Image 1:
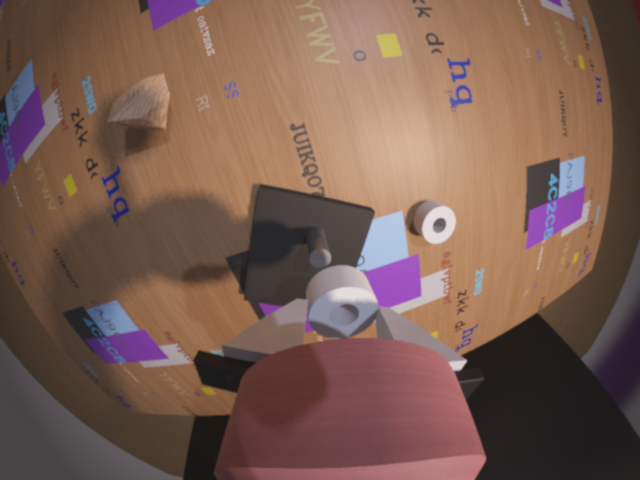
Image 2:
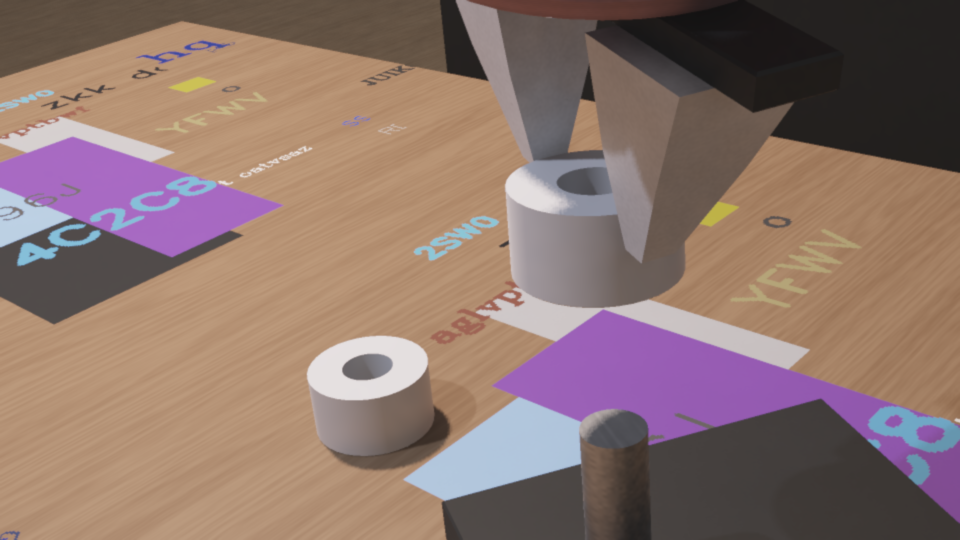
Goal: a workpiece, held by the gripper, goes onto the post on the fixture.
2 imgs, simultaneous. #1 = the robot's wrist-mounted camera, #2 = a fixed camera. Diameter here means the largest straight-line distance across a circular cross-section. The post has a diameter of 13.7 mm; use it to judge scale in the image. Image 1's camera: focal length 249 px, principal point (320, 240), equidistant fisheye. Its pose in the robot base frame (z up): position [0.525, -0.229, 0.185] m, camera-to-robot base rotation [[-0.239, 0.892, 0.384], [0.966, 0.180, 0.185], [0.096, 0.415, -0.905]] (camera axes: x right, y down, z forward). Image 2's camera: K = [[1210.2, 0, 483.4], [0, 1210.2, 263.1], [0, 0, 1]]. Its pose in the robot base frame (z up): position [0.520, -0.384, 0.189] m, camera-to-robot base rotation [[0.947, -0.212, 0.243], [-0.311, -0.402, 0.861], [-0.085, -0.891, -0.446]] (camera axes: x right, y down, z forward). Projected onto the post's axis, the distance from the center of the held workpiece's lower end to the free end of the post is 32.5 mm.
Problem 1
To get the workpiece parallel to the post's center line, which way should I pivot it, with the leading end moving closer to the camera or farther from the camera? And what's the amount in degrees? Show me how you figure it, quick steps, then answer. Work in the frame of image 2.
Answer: If it were straight, the workpiece would be seen about 63° from end-on
It's seen about 64° from end-on
Its back end leans 64 - 63 = 1° farther from the camera, so its leading end points closer to the camera
Answer: 1° farther

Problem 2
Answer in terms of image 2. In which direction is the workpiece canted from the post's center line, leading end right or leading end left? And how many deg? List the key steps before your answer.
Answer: Leading end at (597, 268)
10 mm back along its center line: (596, 220)
If it were straight, that would be at (595, 221)
The difference has a component of 0.6 px right
At about 5.34 px/mm, that's 0.6 / 5.34 = 0.1 mm
Its back end leans asin(0.1 / 10) = 1° that way, so its leading end points left
Answer: 1° left

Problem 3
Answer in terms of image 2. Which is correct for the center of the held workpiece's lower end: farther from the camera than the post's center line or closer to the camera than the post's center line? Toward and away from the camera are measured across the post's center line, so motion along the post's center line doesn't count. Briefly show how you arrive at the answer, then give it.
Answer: Image 2: leading end at (597, 268), post at (613, 428)
Image 1: leading end at (337, 291), post at (320, 258)
Let g be the gap along the axis, d the offset away from image 2's camera, and s the offset to the right in image 2
s ≈ -1.6 mm
In image 2 it looks 30.4 mm out along the axis: 0.82 g + 0.57 d = 30.4
In image 1 it looks 5.6 mm across the axis (right is positive): 0.7 d - 0.72 s = 5.6
Solving: g = 32.7 mm, d = 6.4 mm
Answer: farther
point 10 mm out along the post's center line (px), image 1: (321, 266)
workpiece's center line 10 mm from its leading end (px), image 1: (341, 304)
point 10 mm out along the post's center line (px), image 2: (611, 385)
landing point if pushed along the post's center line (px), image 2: (604, 410)
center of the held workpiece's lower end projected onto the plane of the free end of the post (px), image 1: (329, 261)
